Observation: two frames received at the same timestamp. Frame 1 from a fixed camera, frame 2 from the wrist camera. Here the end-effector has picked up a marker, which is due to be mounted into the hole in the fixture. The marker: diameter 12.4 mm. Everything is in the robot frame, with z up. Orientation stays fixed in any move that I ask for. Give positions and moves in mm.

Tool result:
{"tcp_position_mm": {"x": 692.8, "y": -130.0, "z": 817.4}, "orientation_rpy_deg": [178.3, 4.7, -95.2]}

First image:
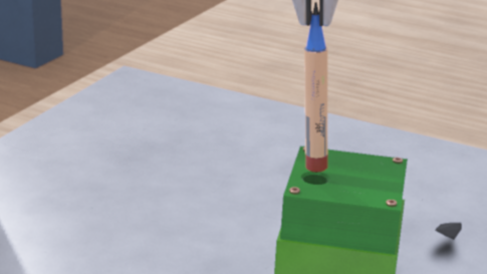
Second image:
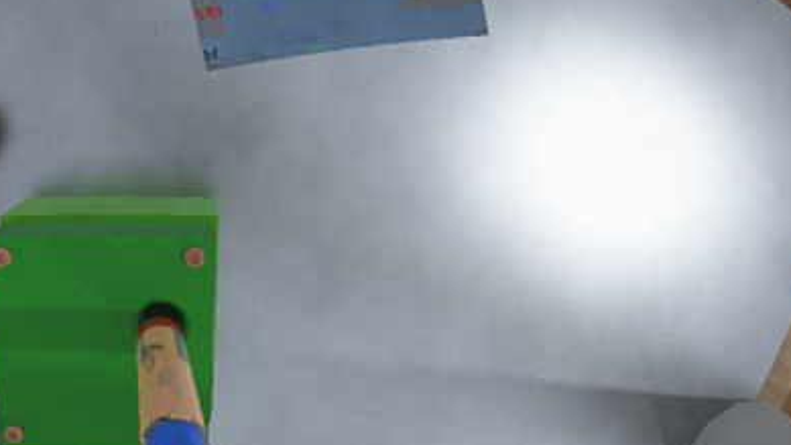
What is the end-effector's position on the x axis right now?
692.8
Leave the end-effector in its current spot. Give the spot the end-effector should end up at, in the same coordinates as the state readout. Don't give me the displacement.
{"x": 692.8, "y": -130.0, "z": 817.4}
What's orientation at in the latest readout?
[178.3, 4.7, -95.2]
